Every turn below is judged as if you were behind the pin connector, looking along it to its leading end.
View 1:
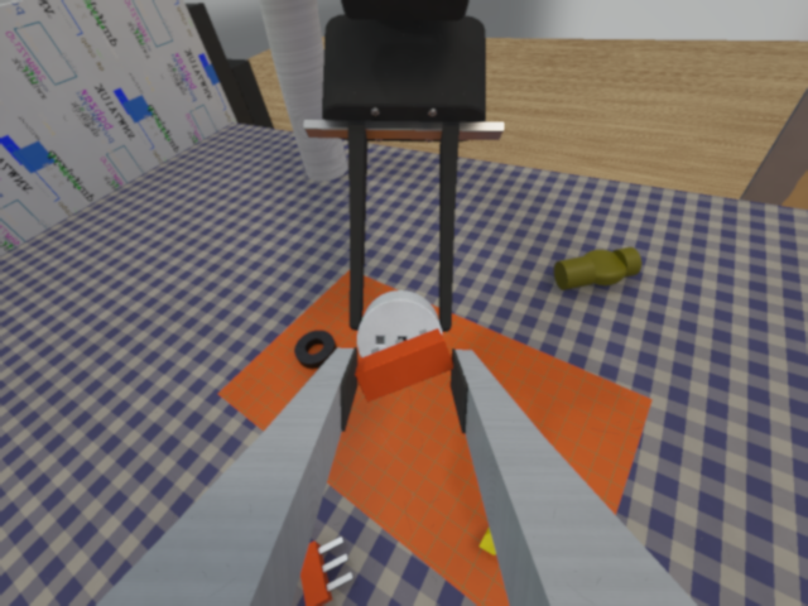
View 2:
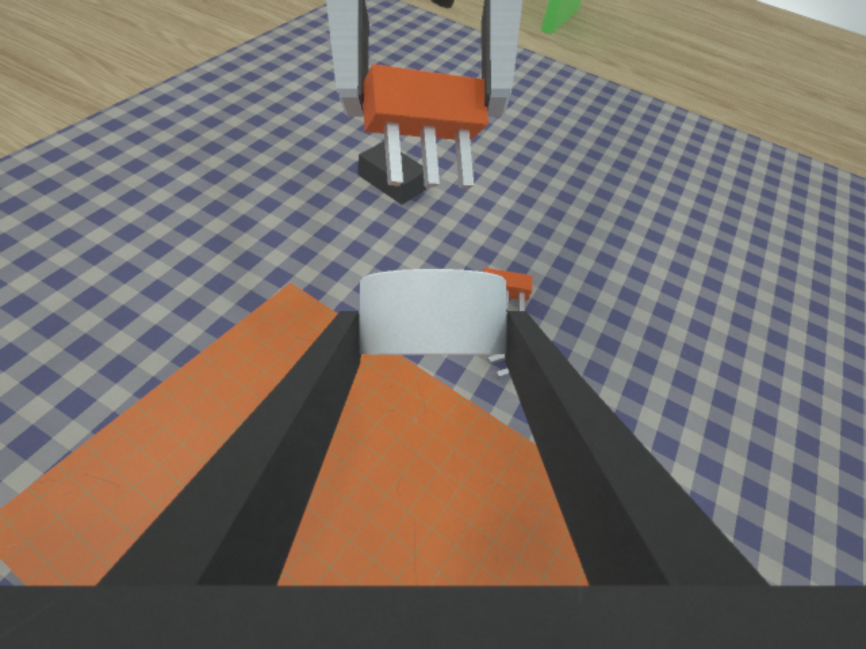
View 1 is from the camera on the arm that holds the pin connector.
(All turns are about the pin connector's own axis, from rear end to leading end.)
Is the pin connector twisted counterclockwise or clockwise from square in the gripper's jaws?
counterclockwise
